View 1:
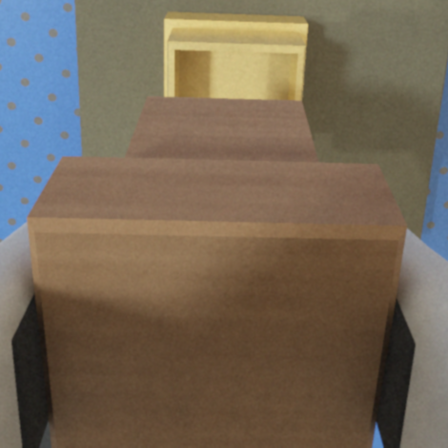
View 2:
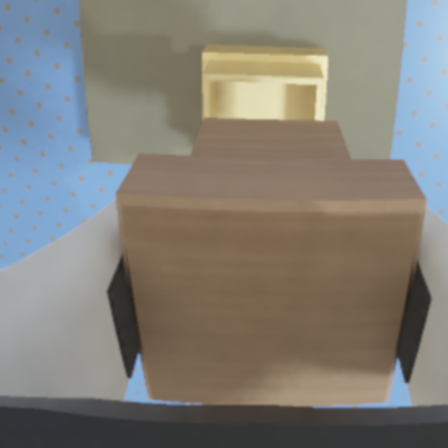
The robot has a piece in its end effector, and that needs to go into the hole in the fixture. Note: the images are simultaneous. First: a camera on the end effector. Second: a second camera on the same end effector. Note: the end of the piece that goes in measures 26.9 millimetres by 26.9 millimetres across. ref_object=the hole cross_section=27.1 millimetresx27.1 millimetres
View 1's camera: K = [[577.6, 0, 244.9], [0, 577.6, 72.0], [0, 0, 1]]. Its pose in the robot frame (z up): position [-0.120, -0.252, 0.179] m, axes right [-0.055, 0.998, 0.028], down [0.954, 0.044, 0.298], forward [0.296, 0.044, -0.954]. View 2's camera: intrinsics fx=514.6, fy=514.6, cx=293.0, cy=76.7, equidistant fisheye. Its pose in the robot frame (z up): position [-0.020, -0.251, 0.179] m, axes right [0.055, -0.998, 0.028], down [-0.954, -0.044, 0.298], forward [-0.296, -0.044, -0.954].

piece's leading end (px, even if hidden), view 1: [223, 164]
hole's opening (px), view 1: [234, 109]
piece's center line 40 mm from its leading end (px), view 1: [216, 332]
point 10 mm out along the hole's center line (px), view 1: [234, 126]
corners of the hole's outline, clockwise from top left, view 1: [174, 49], [298, 53], [290, 165], [173, 162]
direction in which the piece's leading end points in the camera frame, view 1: [-0.02, -0.34, 0.94]
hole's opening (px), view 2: [262, 132]
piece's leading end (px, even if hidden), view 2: [269, 178]
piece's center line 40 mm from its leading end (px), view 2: [269, 297]
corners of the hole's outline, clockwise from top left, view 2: [209, 81], [317, 84], [311, 179], [211, 176]
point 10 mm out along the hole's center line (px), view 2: [260, 149]
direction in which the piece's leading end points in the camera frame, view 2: [-0.04, -0.25, 0.97]
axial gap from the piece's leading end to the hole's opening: 26 mm
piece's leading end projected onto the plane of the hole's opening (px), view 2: [271, 129]
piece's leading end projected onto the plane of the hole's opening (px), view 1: [224, 112]

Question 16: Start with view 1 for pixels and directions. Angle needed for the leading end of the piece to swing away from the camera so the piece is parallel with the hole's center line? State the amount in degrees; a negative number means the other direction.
2.8

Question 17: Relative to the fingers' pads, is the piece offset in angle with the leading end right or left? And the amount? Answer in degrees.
right, 0.6 deg

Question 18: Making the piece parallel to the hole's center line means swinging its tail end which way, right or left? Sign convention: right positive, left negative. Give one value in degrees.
0.6

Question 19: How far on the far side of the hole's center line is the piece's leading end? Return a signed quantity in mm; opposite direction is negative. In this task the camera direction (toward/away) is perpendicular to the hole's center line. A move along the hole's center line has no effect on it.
1

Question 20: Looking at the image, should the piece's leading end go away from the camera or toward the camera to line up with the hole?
toward

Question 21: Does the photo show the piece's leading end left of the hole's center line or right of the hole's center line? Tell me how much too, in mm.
left, 2 mm

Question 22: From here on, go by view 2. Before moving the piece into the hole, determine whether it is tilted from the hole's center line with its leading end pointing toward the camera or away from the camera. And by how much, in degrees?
away, 2.9 deg
